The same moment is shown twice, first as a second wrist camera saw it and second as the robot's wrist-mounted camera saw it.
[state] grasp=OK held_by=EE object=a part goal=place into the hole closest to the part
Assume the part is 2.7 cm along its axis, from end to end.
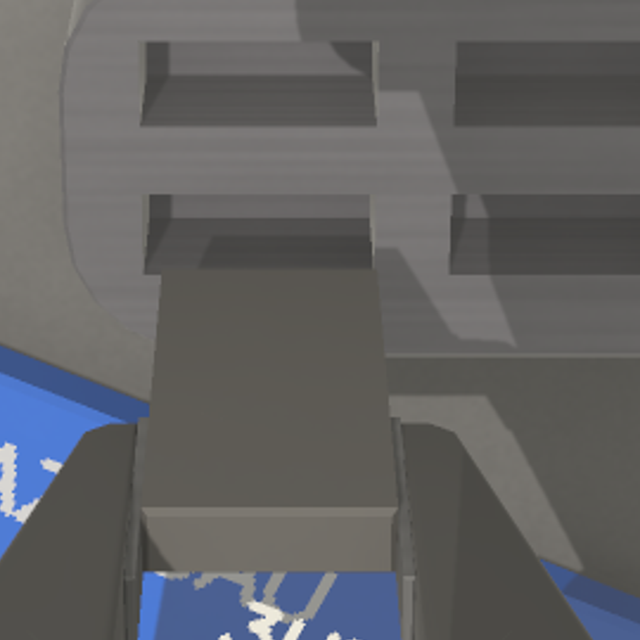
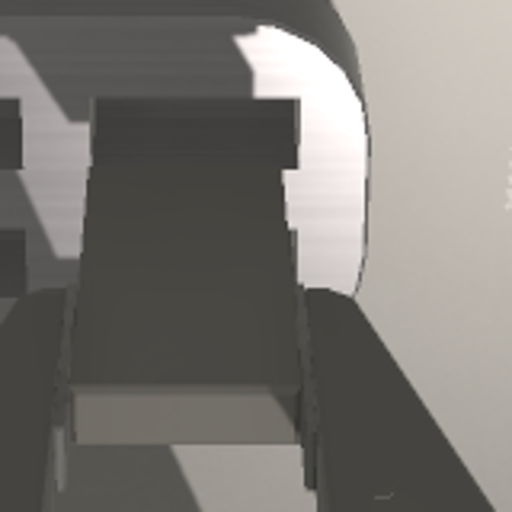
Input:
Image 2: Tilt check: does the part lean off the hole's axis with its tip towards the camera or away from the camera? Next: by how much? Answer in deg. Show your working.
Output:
Tip at (185, 190)
20 mm back along its center line: (185, 348)
If it were straight, that would be at (185, 348)
The difference has a component of 0.0 px towards the camera
At about 12.87 px/mm, that's 0.0 / 12.87 = 0.0 mm
Its back end leans asin(0.0 / 20) = 0° that way
So: 0°
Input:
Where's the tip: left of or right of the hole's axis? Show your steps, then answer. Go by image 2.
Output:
Tip at (185, 190), hole at (195, 134)
Gap along the axis ≈ 8.3 mm
Pushed straight in, it lands at (185, 135)
Its miss has a component of 9.7 px left
Scale that way ≈ 12.72 px/mm
Offset = 9.7 / 12.72 = 0.8 mm
So: Left
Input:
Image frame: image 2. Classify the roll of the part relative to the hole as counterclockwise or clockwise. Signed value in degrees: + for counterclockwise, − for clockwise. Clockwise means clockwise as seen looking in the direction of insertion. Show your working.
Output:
Across its tip, its midline runs from (88, 190) to (281, 190)
Matched to the hole, that would run from (88, 190) to (281, 190)
So it's rolled about 0°
So: 0
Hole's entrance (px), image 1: (258, 235)
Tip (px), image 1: (269, 294)
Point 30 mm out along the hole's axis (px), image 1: (256, 485)
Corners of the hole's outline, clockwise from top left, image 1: (141, 194), (376, 194), (374, 275), (143, 275)
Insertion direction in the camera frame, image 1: [0.00, -0.35, 0.94]
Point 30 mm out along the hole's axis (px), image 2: (197, 363)
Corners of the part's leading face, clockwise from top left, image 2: (88, 164), (282, 164), (281, 215), (89, 215)
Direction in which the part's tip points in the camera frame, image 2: [0.00, -0.35, 0.94]
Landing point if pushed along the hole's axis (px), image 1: (269, 234)
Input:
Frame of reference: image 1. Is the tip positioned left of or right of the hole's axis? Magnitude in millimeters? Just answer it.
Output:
0.8 mm right
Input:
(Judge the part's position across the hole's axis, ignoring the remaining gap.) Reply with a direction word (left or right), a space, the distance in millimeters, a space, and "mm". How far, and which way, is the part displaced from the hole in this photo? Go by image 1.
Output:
right 0.8 mm
